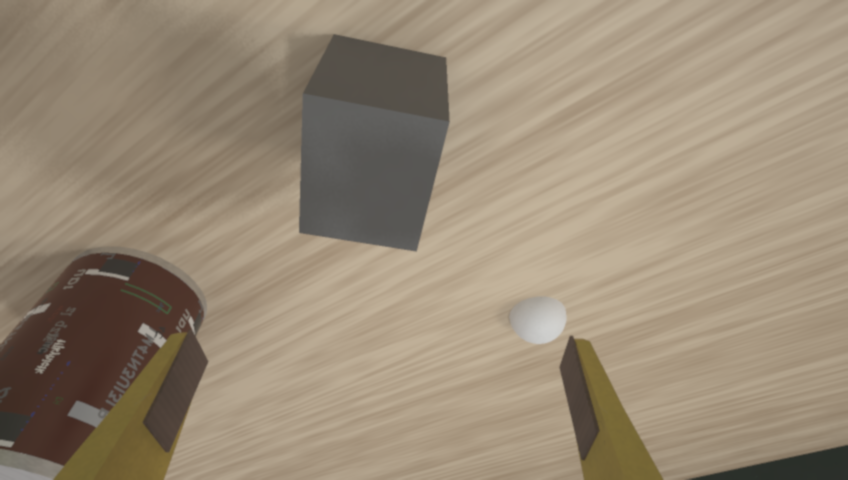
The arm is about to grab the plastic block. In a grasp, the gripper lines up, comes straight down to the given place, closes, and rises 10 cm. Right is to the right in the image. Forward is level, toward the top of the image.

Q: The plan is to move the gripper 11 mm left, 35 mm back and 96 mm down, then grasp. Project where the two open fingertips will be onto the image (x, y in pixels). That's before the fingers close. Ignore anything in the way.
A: (287, 208) and (472, 211)

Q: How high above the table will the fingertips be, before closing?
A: 22 mm

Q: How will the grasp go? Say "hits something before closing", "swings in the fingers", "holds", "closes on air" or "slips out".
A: slips out

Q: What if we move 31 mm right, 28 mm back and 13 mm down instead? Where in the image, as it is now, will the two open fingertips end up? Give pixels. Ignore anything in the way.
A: (361, 369) and (645, 373)

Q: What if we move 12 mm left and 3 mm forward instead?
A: (139, 336) and (508, 341)

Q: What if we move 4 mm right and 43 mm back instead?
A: (264, 441) and (548, 446)

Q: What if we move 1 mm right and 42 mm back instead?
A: (252, 439) and (537, 444)
